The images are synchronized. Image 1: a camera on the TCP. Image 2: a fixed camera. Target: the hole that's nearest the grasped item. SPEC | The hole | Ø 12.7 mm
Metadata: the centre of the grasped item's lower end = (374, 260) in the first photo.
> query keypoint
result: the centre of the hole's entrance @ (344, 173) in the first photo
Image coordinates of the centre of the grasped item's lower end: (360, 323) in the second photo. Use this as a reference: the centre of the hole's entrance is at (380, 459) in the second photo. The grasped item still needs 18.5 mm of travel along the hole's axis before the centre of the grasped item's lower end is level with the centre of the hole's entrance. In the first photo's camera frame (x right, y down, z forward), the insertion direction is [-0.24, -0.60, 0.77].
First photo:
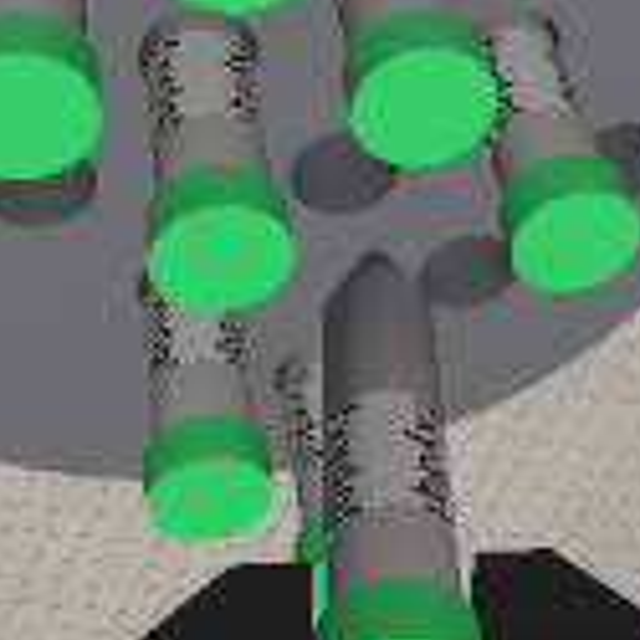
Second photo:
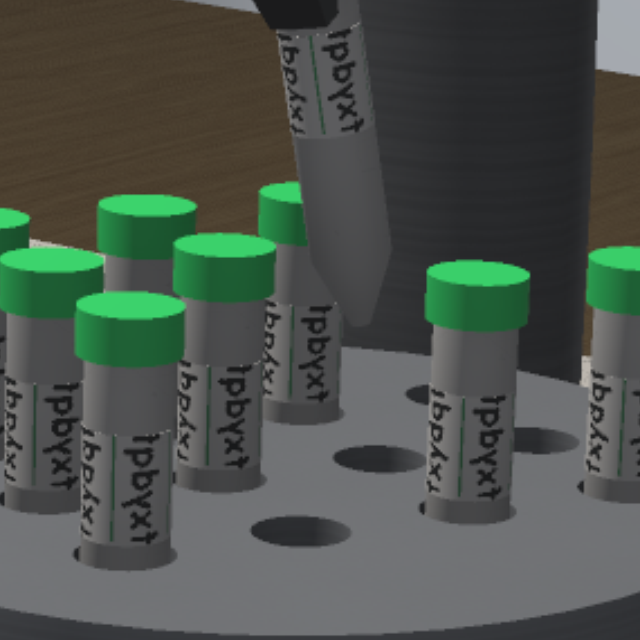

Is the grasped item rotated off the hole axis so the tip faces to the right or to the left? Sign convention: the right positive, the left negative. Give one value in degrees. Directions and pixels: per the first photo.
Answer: 5

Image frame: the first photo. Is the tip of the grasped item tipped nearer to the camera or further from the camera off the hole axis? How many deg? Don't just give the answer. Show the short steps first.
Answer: If it were straight, the grasped item would be seen about 44° from end-on
It's seen about 35° from end-on
Its back end leans 44 - 35 = 9° nearer to the camera, so its tip points further from the camera
Answer: Further, 9°

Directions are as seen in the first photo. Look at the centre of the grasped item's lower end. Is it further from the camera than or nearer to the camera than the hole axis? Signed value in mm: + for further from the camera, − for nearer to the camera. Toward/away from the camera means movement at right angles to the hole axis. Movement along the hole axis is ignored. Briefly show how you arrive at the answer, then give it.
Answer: The first photo: tip at (374, 260), hole at (344, 173)
The second photo: tip at (360, 323), hole at (380, 459)
Let g be the gap along the axis, d the offset away from the first photo's camera, and s the offset to the right in the first photo
s ≈ 1.2 mm
In the first photo it looks 9.6 mm out along the axis: 0.66 g + 0.75 d = 9.6
In the second photo it looks 18.1 mm out along the axis: 0.96 g - 0.01 d + 0.29 s = 18.1
Solving: g = 18.5 mm, d = -3.4 mm
Answer: -3.4
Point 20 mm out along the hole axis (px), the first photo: (370, 294)
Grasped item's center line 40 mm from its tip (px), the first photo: (390, 538)
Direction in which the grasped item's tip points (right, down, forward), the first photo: [-0.13, -0.48, 0.87]
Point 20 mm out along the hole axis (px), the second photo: (386, 315)
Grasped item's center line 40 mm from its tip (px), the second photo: (320, 36)
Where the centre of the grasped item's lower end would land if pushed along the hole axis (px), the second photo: (355, 455)
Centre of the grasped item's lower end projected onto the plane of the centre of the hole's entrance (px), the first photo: (349, 149)

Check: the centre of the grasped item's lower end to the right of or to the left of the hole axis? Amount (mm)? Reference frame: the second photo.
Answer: Left, 3.3 mm
